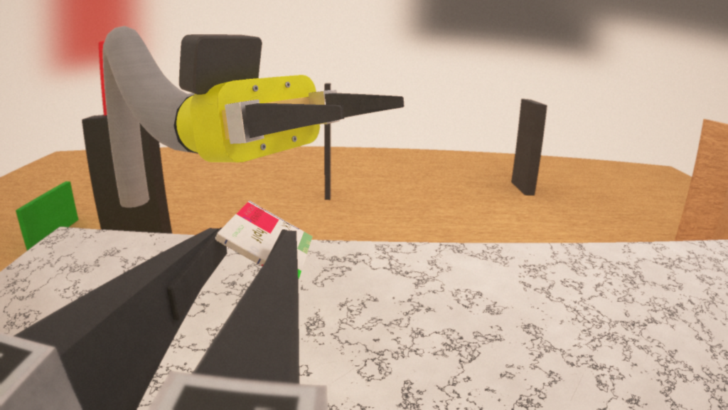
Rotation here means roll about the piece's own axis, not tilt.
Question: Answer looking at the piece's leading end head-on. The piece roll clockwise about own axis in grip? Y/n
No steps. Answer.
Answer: No
